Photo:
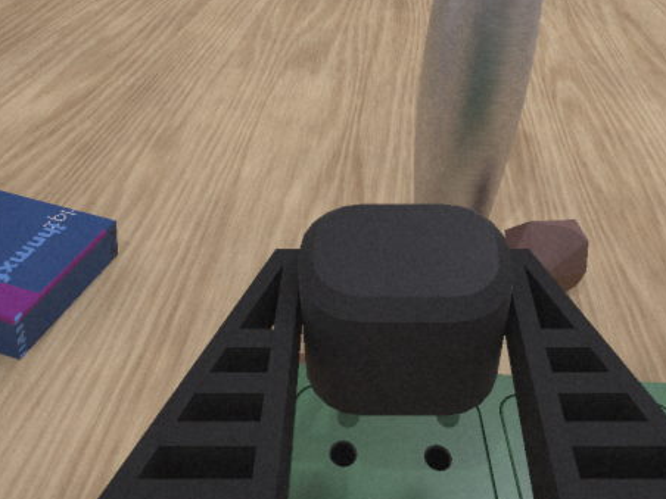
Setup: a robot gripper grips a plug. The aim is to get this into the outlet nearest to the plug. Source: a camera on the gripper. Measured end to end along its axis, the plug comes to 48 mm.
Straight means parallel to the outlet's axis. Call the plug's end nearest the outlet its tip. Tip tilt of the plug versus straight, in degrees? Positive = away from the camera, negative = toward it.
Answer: +11°
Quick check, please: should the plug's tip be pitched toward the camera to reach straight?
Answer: Yes
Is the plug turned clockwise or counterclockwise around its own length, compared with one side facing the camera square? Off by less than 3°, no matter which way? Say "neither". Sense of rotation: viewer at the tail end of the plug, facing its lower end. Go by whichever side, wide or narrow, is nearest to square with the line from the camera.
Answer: counterclockwise
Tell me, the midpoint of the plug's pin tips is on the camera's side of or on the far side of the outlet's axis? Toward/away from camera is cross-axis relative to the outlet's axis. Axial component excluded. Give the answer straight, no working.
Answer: camera's side
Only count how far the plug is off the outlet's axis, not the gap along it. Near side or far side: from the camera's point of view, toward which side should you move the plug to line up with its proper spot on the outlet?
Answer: Far side
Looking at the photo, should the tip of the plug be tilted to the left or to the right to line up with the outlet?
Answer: To the left.
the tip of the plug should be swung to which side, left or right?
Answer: left
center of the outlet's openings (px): (390, 455)
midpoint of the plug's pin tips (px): (398, 417)
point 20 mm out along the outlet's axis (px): (402, 382)
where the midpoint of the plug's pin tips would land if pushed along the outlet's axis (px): (391, 460)
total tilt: 11°
